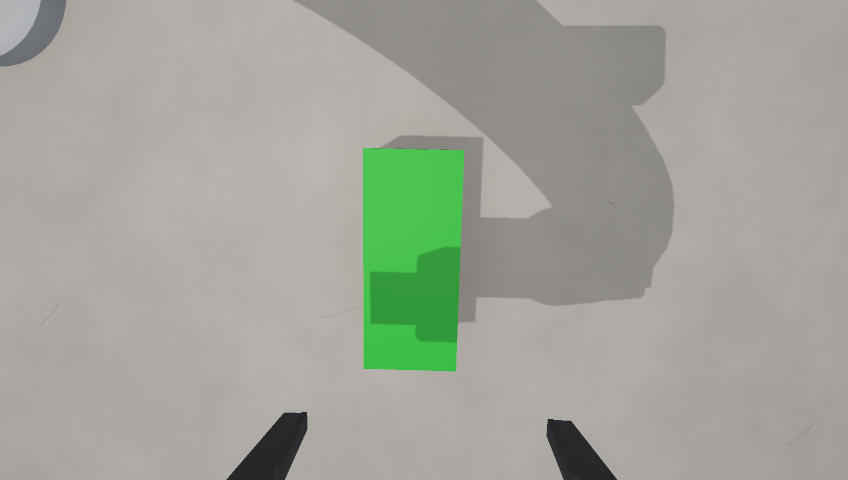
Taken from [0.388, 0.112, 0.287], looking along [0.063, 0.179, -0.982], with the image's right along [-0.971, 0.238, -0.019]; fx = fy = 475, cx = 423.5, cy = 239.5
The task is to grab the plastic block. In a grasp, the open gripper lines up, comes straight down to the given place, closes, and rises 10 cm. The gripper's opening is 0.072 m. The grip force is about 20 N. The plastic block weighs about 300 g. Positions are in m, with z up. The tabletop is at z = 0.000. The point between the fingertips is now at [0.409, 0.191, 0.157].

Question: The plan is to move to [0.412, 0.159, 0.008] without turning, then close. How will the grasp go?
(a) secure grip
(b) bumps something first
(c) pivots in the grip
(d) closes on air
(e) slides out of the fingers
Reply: a

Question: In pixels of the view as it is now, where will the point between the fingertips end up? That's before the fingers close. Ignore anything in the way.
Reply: [412, 236]

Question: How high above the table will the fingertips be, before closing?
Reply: 0.008 m
